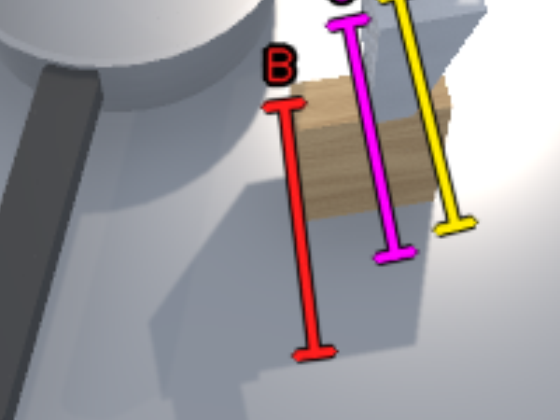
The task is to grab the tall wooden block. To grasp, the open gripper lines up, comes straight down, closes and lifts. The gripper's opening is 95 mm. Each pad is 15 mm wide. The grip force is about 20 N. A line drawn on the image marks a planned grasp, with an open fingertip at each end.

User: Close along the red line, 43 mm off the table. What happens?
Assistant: A finger catches its edge, and pushes it aside.
